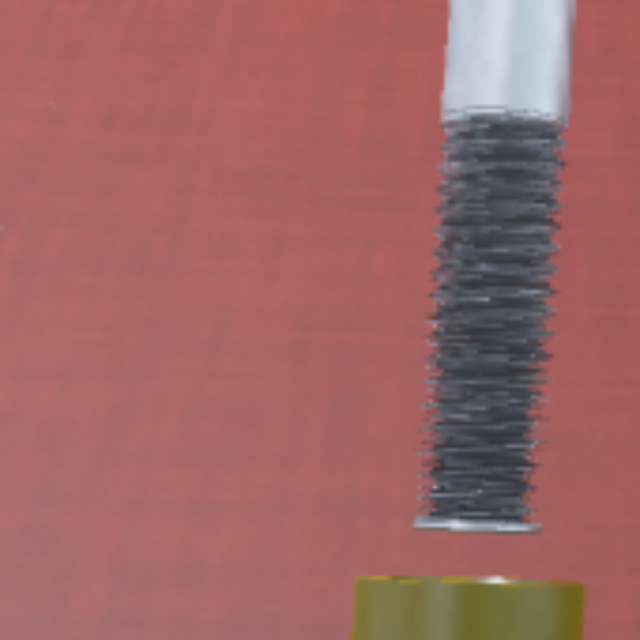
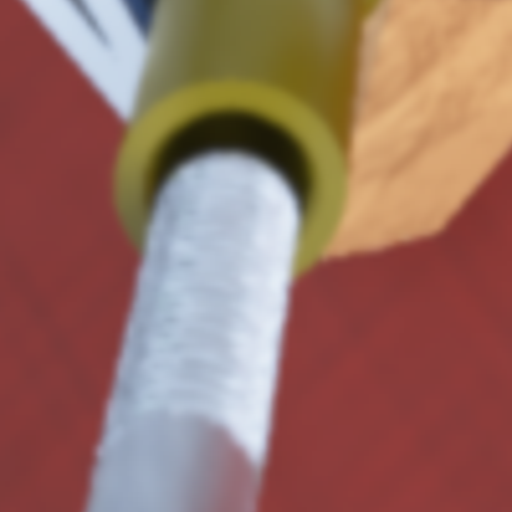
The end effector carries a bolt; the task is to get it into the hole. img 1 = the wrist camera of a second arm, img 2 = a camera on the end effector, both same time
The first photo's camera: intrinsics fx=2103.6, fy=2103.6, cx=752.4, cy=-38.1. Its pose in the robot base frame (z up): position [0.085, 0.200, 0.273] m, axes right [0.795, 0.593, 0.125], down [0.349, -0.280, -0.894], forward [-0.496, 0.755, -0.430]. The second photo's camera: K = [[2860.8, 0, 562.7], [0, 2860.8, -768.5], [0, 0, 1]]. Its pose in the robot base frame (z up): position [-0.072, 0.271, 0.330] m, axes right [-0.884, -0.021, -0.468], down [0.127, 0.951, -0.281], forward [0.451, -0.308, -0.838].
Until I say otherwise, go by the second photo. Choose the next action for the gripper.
It's lined up and straight, so guide it straight in.
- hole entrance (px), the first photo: (471, 580)
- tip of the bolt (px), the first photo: (476, 532)
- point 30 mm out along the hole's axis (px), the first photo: (504, 73)
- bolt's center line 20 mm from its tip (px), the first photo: (500, 191)
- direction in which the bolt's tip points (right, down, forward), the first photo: [-0.04, 0.97, -0.25]
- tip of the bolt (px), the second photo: (227, 214)
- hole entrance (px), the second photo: (231, 187)
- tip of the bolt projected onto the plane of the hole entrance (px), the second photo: (231, 189)
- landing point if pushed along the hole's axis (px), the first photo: (473, 580)
